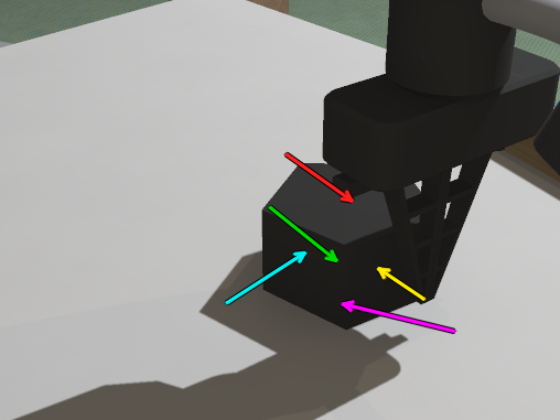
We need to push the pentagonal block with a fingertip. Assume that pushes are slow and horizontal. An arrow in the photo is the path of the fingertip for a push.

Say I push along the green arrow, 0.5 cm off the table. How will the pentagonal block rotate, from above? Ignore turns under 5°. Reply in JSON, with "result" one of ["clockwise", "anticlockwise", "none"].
{"result": "none"}
